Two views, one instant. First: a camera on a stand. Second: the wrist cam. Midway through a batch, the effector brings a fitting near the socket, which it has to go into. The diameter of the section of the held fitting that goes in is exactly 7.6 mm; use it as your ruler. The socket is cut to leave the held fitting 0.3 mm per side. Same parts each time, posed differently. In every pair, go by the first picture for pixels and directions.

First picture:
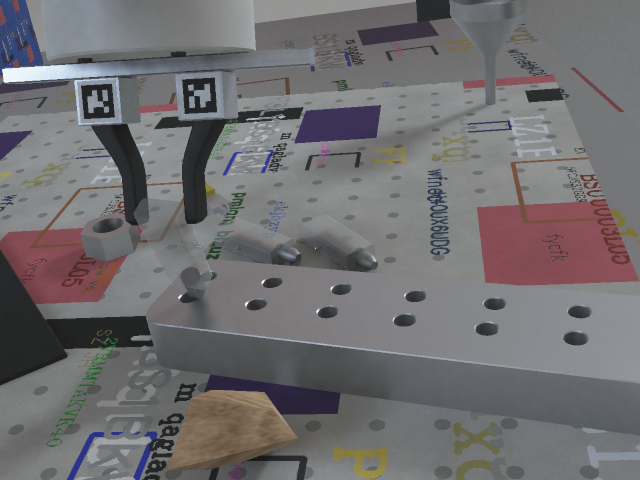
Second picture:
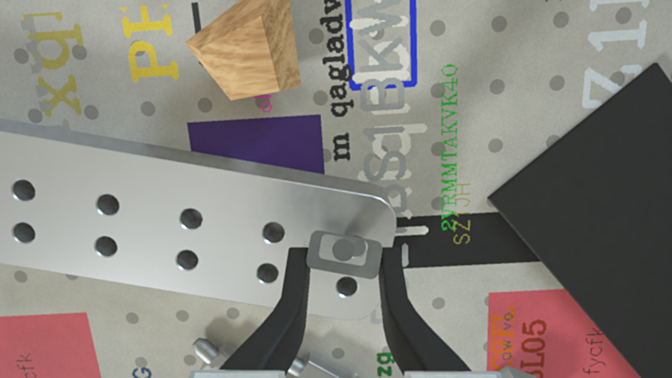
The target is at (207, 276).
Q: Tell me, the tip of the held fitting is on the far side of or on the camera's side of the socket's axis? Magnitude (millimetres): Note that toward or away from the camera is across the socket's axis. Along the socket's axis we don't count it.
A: camera's side, 15.2 mm

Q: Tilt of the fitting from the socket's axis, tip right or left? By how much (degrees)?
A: right, 8 degrees
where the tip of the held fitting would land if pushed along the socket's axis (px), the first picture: (199, 296)
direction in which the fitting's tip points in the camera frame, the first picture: [0.17, 0.64, 0.75]

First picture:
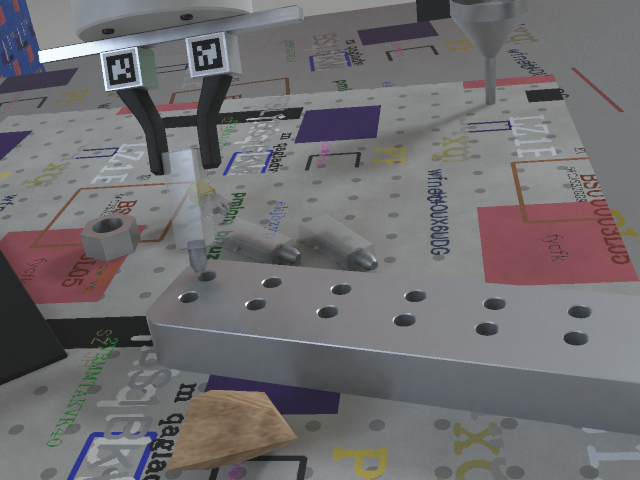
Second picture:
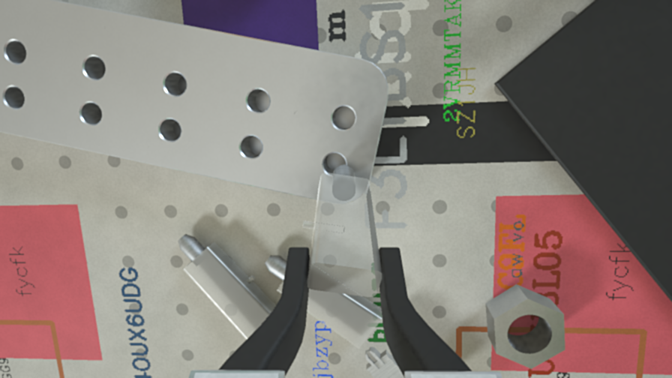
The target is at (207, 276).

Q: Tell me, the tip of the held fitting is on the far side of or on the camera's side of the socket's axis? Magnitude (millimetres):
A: far side, 2.8 mm

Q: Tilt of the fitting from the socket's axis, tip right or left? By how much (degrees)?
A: left, 4 degrees
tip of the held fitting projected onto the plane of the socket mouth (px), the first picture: (200, 274)
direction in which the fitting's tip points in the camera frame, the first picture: [0.13, 0.99, 0.09]

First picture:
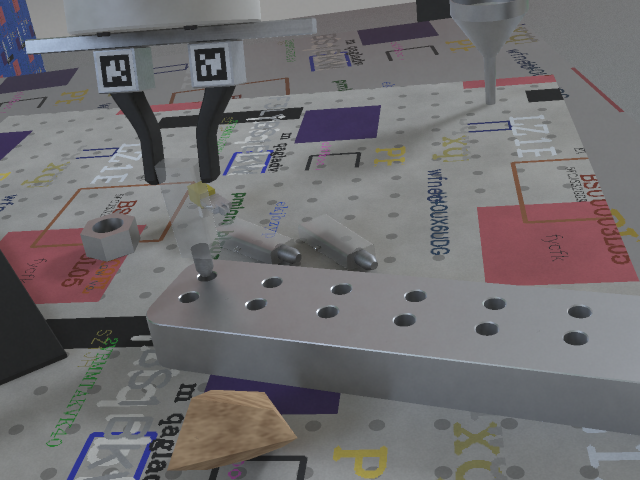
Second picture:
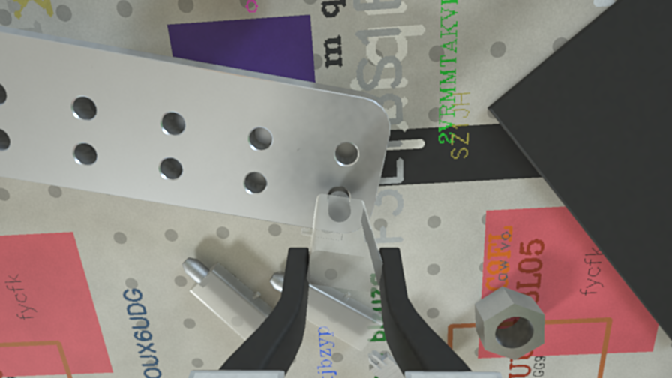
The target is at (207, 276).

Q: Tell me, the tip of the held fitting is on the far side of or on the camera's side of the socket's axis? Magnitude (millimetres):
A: camera's side, 0.2 mm

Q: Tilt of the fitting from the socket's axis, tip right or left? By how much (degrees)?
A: right, 2 degrees
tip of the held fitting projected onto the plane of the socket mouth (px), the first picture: (206, 276)
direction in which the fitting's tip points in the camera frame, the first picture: [0.16, 0.87, 0.47]

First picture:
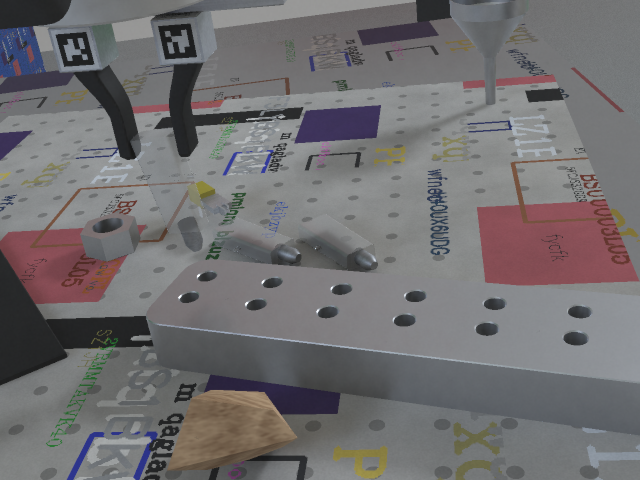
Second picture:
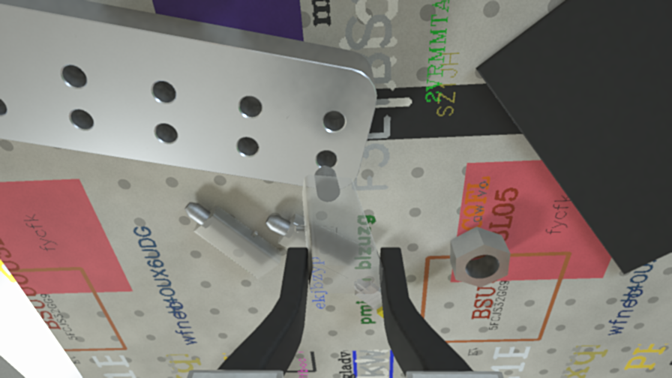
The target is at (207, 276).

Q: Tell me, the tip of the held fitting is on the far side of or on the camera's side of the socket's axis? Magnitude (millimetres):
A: camera's side, 4.7 mm

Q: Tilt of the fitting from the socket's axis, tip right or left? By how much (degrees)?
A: right, 8 degrees
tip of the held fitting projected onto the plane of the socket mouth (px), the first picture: (204, 282)
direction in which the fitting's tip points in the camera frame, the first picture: [0.26, 0.85, 0.45]

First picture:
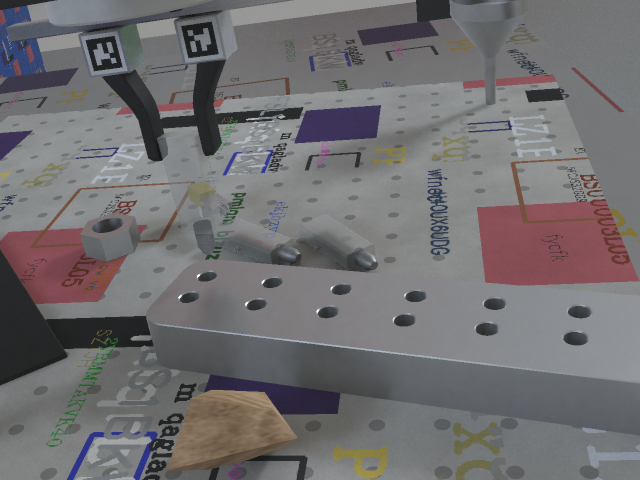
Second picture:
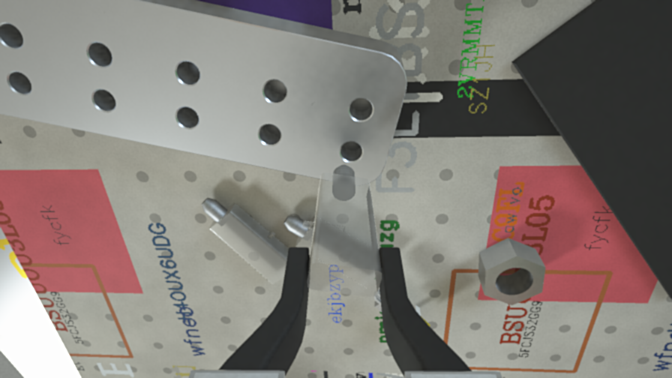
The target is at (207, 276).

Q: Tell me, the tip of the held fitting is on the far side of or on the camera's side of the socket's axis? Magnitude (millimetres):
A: far side, 1.2 mm

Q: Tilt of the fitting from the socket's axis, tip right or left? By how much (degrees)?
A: right, 2 degrees
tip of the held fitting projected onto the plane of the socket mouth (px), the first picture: (213, 273)
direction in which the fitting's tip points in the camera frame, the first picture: [0.16, 0.90, 0.40]
